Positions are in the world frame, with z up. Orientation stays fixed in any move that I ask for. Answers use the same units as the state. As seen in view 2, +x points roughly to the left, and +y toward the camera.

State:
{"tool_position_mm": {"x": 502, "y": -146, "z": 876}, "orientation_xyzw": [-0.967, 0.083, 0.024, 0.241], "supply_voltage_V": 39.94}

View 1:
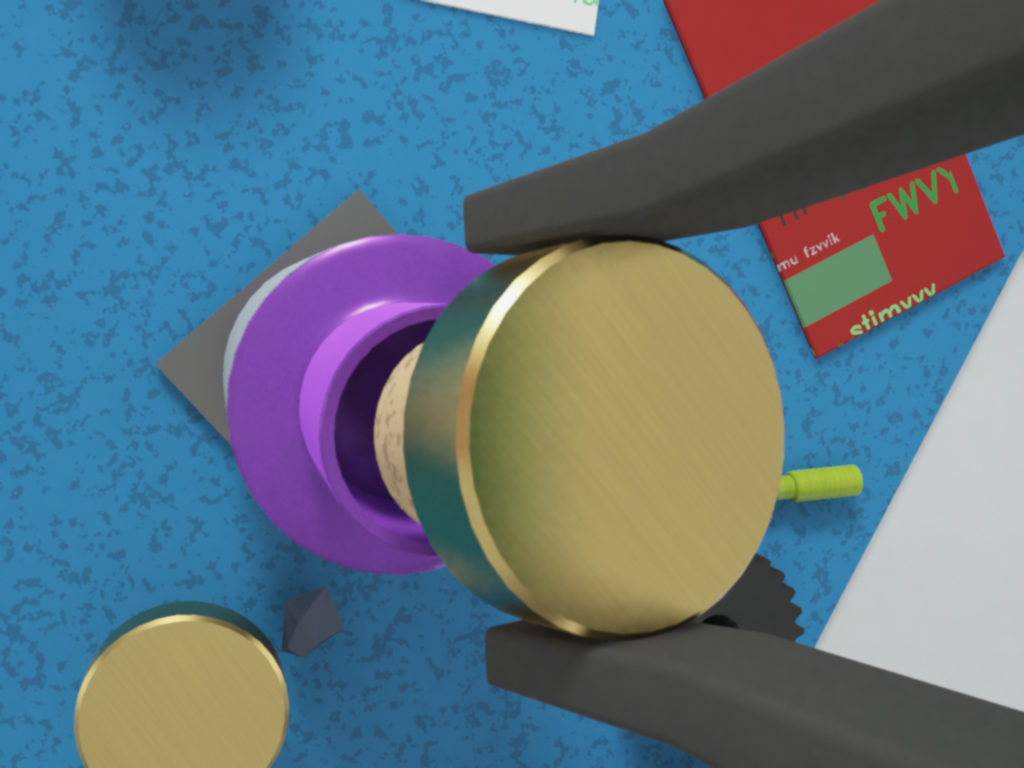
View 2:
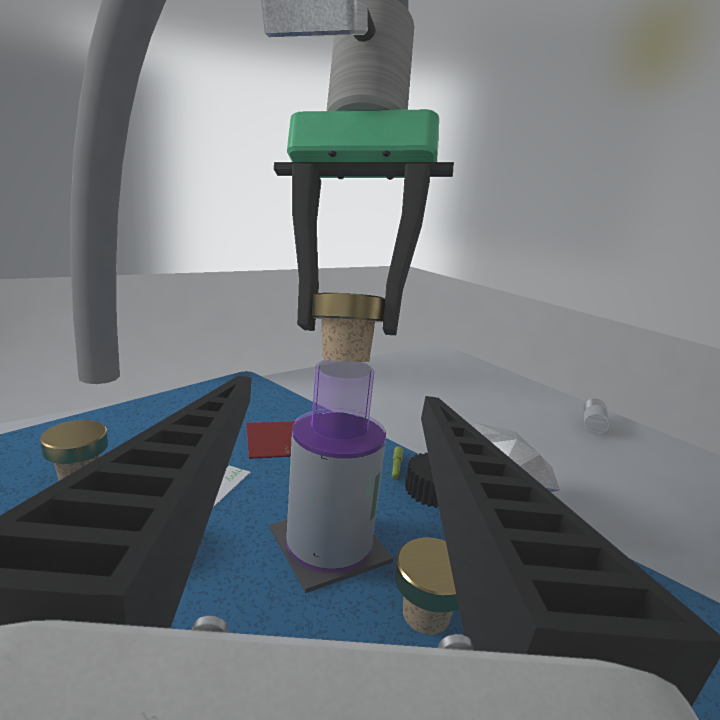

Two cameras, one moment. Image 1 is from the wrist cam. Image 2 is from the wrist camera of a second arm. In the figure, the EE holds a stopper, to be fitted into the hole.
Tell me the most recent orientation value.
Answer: [-0.967, 0.083, 0.024, 0.241]
